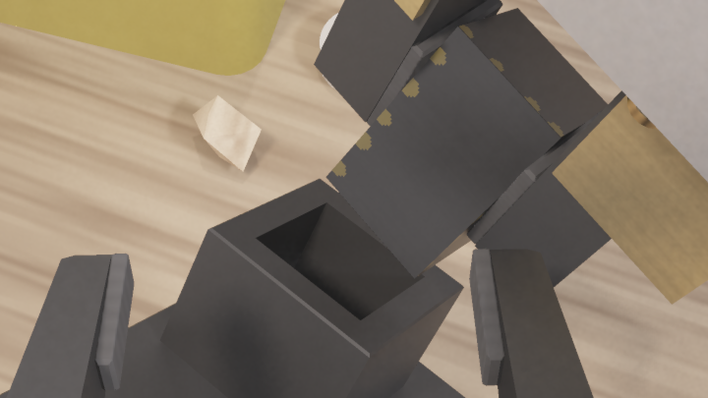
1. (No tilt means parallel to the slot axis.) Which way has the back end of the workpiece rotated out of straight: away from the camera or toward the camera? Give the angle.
Toward the camera, 4°
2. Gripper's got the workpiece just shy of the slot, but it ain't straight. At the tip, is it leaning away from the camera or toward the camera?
Away
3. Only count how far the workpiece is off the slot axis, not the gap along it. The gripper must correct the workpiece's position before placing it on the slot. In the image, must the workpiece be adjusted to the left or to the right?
To the left
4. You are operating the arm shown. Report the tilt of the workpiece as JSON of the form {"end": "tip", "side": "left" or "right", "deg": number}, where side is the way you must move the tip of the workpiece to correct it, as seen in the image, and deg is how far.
{"end": "tip", "side": "right", "deg": 13}
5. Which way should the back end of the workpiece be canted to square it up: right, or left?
It should be canted left.
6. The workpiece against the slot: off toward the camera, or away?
toward the camera
